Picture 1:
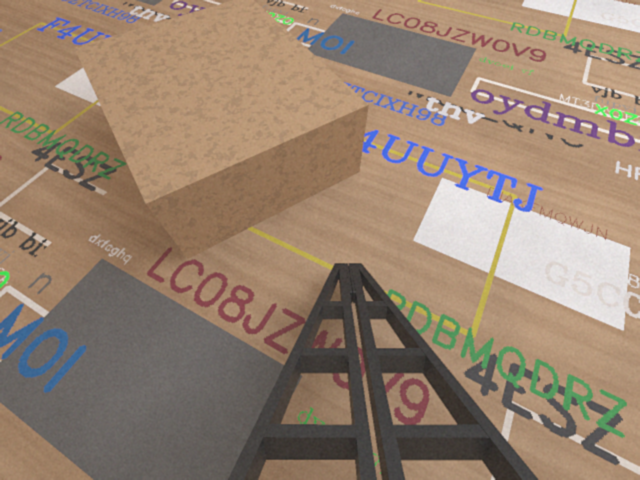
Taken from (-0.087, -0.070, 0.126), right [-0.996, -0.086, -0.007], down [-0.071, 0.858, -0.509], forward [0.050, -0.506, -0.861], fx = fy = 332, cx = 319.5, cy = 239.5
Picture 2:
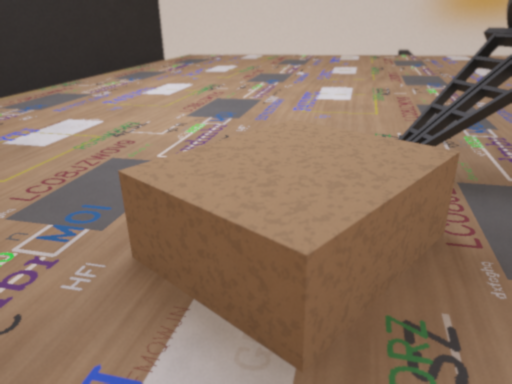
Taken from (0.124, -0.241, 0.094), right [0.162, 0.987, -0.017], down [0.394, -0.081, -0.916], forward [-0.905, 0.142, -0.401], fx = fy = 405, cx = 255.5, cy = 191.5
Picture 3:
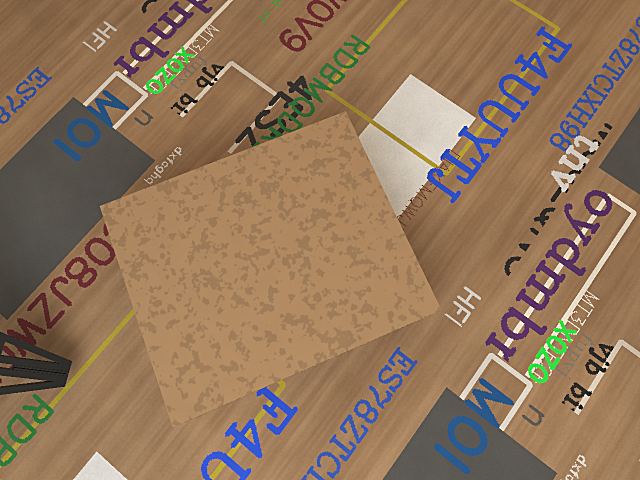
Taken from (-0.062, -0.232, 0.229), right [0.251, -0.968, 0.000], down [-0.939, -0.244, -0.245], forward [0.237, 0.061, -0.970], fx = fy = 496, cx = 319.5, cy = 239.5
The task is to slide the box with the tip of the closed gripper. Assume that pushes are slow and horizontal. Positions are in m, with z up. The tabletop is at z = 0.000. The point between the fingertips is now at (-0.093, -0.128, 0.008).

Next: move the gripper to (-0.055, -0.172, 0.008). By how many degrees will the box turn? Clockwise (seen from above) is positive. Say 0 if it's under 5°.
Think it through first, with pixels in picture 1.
The push goes from (347, 268) to (271, 176).
In picture 1, it goes mostly up.
The center of mass is at (221, 112). Projected to the push's height, it's at (227, 130).
The push's line passes through the center of mass.
Pushing up, through the center of mass, slides it with almost no turn.
Answer: 0
